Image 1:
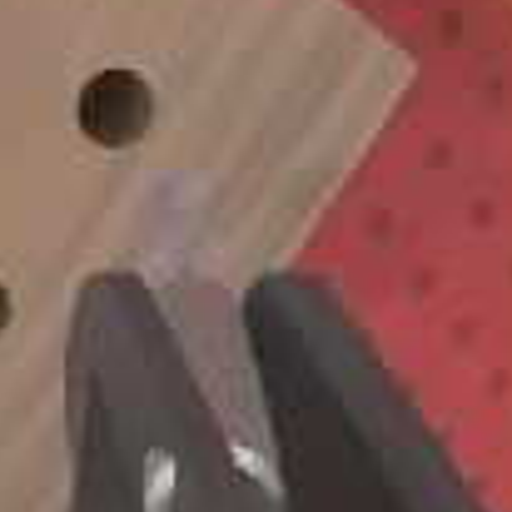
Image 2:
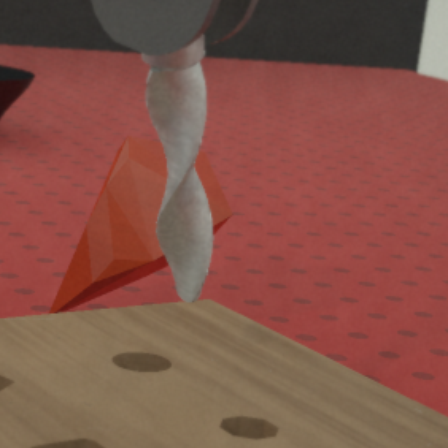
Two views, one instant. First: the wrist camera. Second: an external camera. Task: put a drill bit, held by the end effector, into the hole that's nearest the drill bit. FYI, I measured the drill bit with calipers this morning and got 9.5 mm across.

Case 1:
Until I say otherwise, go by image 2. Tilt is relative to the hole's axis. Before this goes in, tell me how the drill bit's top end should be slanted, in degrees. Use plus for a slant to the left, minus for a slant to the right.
-8.3°
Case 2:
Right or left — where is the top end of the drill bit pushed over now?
It is pushed over to the left.
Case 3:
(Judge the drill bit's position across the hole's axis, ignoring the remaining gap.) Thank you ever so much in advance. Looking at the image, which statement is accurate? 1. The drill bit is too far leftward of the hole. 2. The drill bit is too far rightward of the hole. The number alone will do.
2
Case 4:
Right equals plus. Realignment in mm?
-6.7 mm
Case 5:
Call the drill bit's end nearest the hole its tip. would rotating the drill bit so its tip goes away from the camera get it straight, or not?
no
